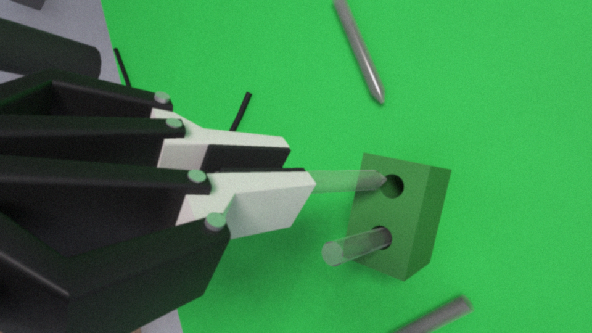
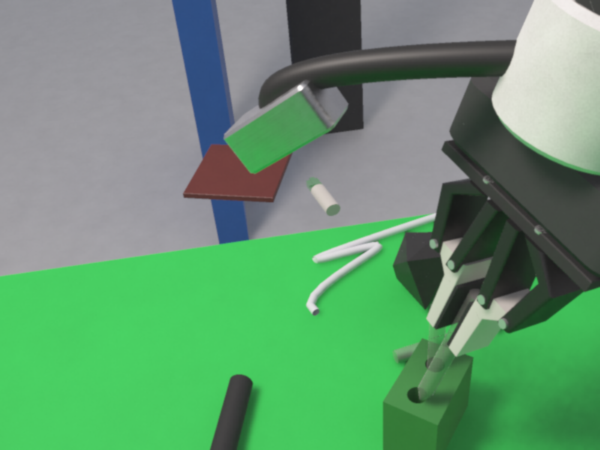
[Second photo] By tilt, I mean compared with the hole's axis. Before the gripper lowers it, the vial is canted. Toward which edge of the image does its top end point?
Right
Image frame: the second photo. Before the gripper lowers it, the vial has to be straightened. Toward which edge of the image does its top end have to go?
Left
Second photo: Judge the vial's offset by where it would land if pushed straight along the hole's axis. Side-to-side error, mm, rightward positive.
2.4 mm
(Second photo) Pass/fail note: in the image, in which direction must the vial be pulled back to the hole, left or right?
Left
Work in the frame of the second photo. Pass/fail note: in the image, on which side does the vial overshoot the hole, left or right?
Right
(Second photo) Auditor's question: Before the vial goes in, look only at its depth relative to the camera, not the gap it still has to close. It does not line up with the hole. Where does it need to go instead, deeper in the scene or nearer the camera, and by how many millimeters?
Deeper in the scene, 3.7 mm
